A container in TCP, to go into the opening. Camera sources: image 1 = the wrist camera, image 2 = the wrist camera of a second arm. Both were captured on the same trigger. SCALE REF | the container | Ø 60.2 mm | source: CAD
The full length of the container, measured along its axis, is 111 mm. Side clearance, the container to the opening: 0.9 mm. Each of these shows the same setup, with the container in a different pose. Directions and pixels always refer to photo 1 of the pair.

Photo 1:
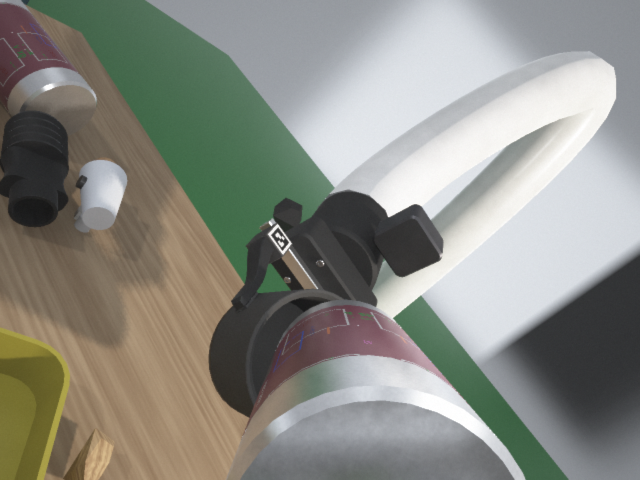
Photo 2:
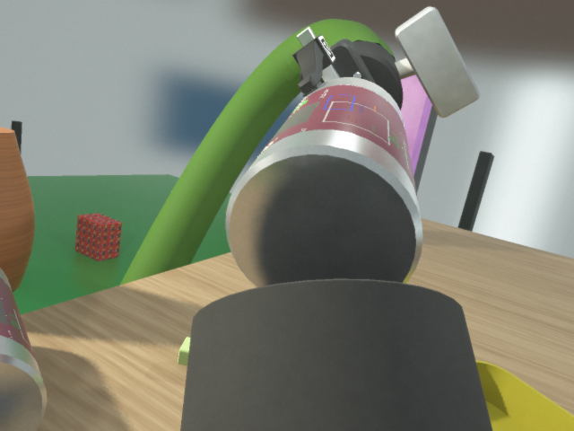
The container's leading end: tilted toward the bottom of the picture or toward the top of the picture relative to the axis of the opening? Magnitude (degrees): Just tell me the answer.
16° up
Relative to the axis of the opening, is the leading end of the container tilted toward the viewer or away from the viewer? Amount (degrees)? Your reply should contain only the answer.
29° away
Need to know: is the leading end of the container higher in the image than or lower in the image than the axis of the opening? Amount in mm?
0.7 mm lower
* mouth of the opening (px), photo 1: x=314, y=362

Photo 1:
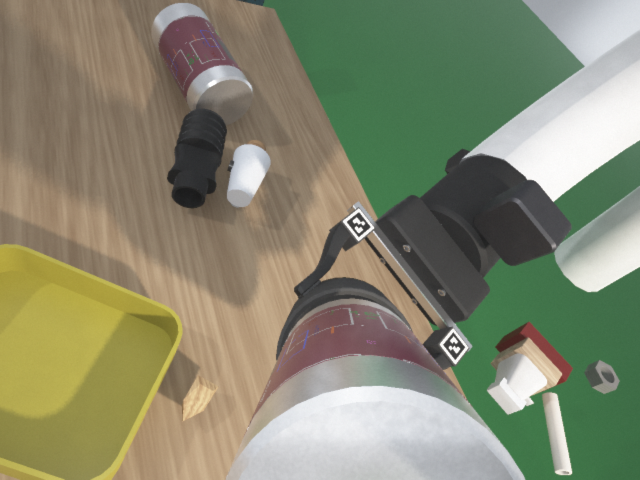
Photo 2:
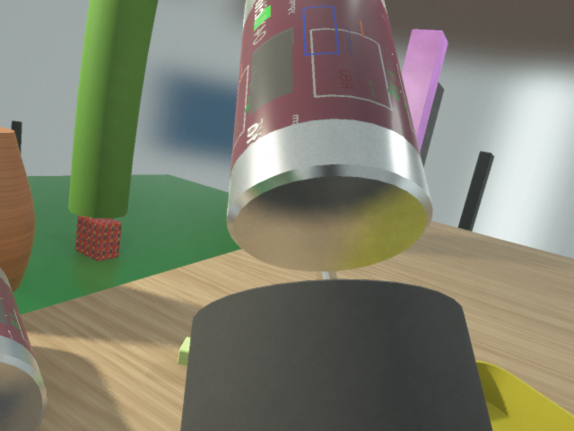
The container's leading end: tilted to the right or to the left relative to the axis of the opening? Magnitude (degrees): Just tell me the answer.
1° right
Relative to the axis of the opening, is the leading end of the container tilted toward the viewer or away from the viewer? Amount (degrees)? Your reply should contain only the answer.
0°
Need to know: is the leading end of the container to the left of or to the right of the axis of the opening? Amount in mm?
0.9 mm right
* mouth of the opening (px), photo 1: x=347, y=358

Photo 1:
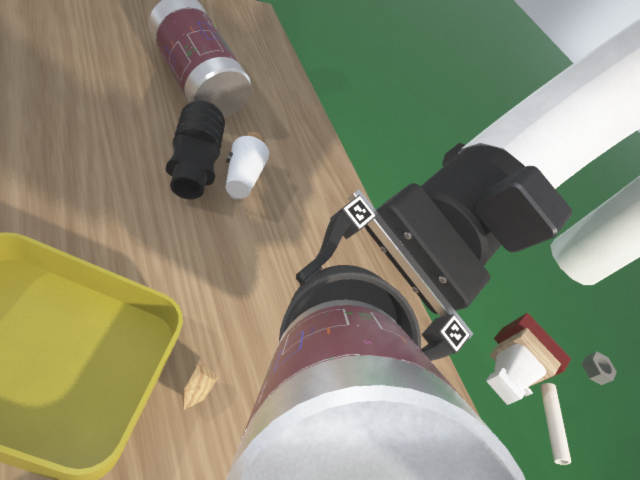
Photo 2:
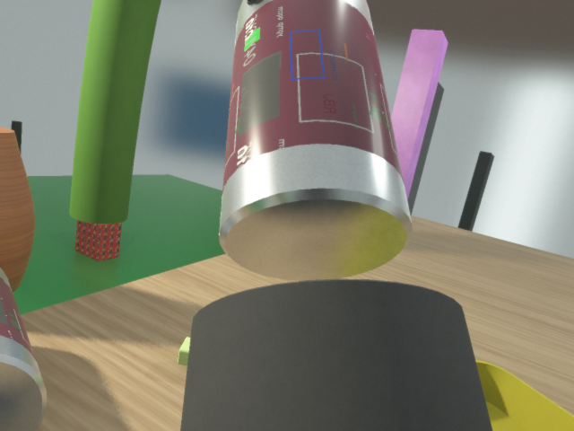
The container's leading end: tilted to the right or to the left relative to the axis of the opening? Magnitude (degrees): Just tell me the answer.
0°
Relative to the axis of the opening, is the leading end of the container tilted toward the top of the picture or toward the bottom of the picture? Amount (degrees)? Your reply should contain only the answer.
0°
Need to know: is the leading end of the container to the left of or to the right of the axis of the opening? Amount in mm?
4.3 mm left
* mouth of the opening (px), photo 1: x=350, y=343

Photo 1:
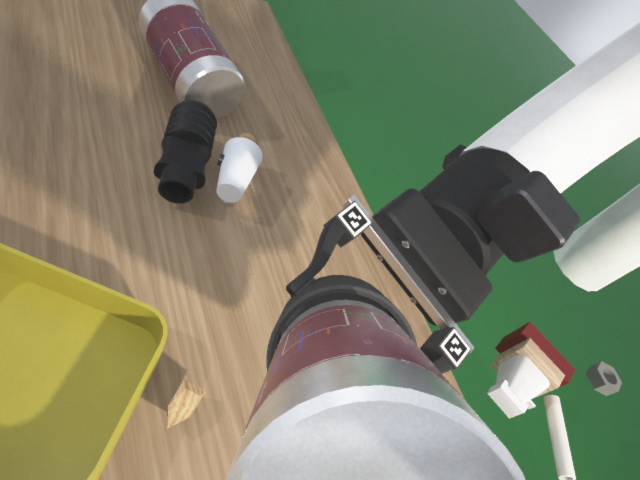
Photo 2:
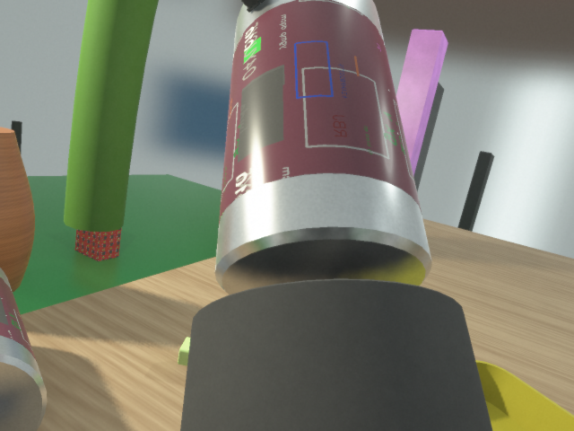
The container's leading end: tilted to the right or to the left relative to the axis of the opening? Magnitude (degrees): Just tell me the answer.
0°
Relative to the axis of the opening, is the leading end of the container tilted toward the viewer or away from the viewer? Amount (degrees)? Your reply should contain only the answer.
0°
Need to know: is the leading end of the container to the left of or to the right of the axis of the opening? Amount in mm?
0.0 mm
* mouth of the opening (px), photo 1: x=342, y=361

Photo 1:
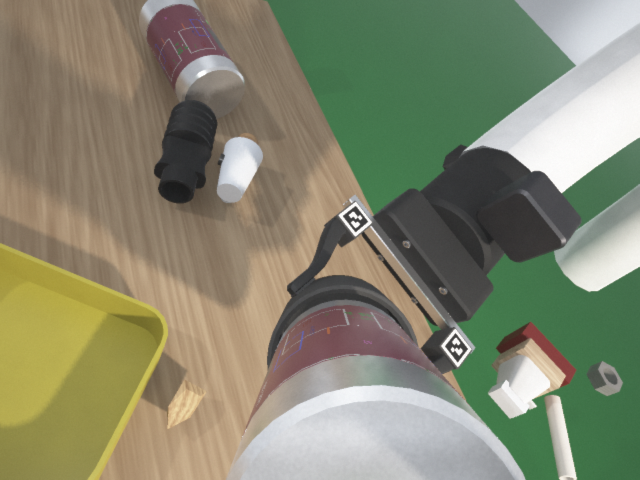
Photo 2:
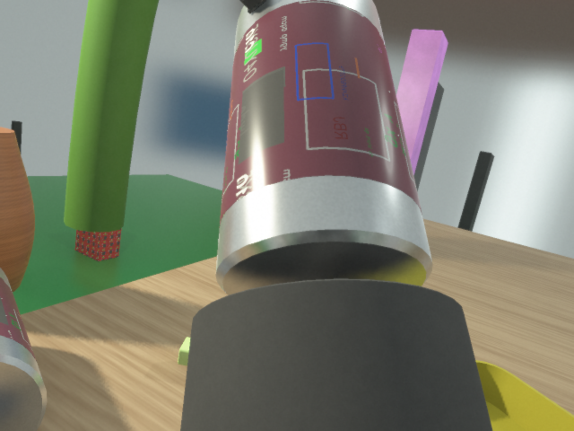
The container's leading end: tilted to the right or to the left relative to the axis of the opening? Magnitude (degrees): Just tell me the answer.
0°
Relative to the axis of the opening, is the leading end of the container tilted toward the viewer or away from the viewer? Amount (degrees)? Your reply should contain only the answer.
0°
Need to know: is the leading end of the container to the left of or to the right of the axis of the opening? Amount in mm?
0.4 mm left
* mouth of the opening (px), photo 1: x=343, y=361

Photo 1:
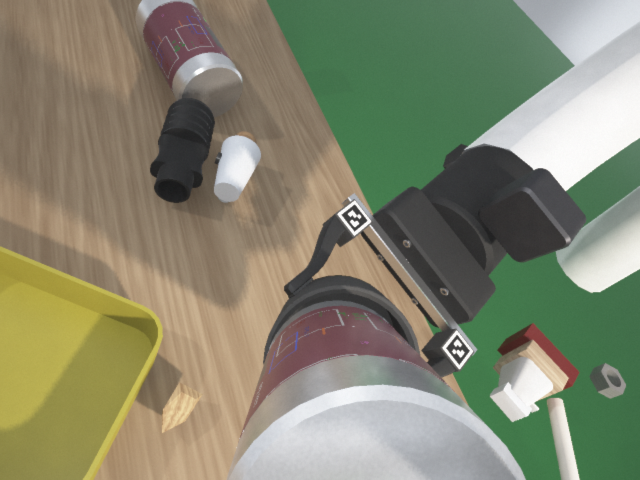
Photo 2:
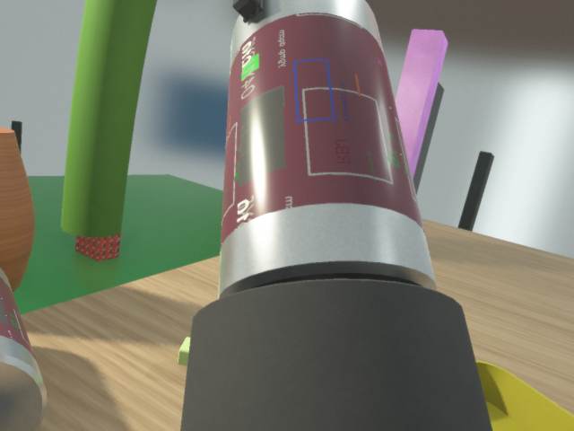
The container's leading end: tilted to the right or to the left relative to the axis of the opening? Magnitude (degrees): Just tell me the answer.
2° left
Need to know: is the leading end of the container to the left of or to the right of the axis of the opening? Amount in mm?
2.8 mm left
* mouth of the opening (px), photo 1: x=342, y=364
